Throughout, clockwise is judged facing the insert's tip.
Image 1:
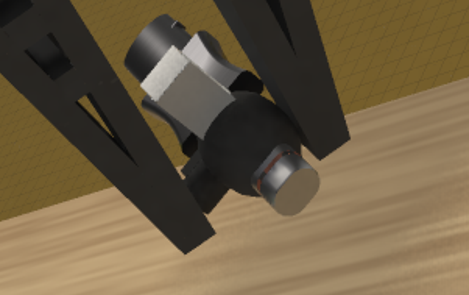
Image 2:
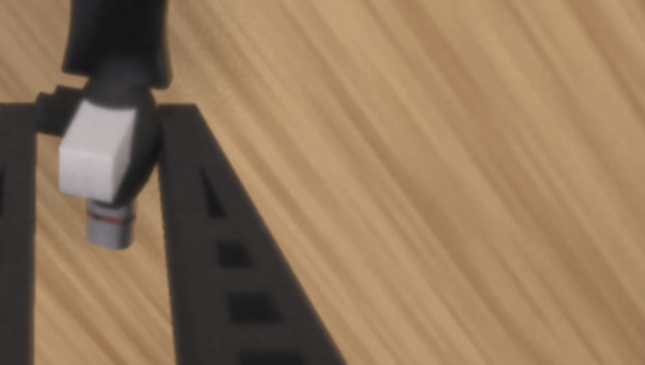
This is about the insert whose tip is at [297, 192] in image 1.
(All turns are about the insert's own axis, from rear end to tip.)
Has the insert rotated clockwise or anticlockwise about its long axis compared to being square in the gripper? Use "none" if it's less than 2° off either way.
anticlockwise
